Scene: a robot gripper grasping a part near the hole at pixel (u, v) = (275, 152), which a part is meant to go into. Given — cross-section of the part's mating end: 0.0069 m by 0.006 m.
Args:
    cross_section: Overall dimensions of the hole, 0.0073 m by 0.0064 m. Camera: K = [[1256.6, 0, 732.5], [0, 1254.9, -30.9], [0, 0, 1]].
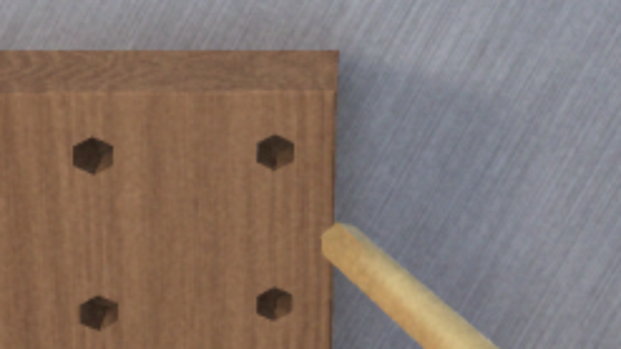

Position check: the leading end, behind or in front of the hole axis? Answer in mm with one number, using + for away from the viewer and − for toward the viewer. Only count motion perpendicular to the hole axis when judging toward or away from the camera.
9.6
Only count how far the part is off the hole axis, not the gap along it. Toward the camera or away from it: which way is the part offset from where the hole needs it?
Away
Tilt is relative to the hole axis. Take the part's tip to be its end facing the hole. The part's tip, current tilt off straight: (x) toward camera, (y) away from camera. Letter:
y
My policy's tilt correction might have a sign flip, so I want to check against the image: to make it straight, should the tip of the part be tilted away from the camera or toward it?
The tip should be tilted toward the camera.
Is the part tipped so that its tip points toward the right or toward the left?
Its tip points toward the left.
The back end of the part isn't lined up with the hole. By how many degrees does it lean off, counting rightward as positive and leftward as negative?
+23°
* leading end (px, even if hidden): (337, 239)
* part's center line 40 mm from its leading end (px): (441, 331)
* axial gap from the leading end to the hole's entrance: 14.0 mm
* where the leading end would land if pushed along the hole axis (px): (339, 203)
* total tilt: 24°
